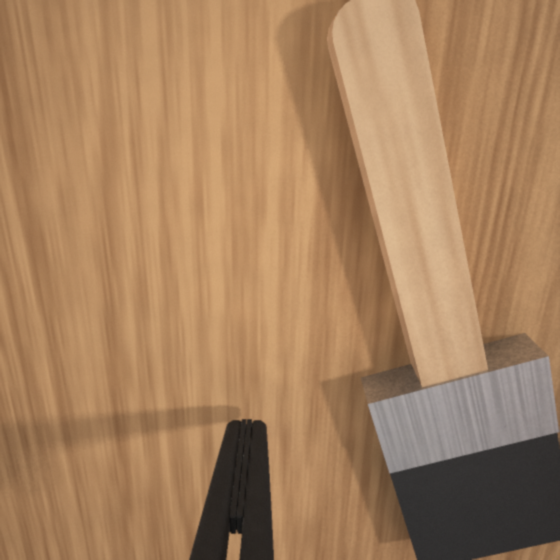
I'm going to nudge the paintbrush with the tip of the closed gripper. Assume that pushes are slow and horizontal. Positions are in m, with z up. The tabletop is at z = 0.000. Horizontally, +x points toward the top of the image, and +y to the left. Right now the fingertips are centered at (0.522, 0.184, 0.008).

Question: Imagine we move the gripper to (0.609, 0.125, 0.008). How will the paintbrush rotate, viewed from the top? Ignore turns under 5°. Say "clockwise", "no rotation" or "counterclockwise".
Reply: clockwise

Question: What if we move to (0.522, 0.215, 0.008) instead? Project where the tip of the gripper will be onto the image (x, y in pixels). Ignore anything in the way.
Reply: (144, 425)

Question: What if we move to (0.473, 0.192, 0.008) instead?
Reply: (227, 544)
